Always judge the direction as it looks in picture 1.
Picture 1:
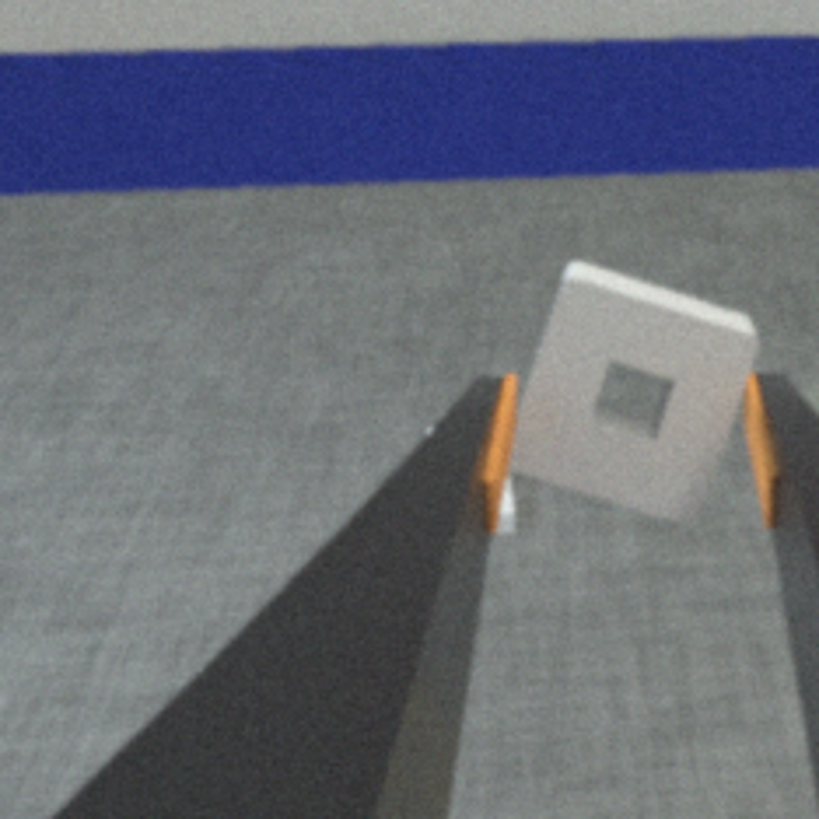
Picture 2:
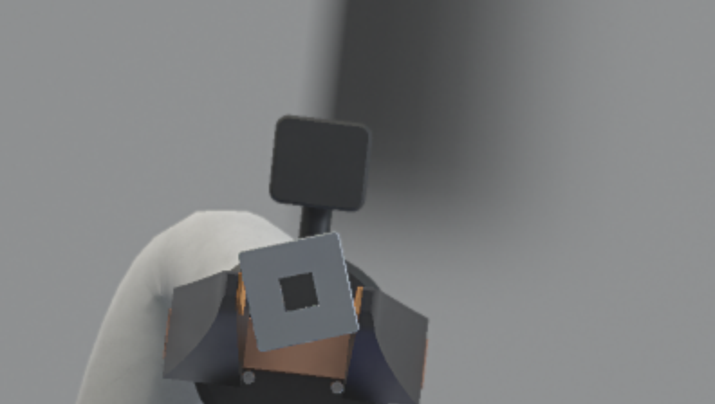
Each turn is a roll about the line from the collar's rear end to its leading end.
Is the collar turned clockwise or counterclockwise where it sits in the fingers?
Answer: Clockwise
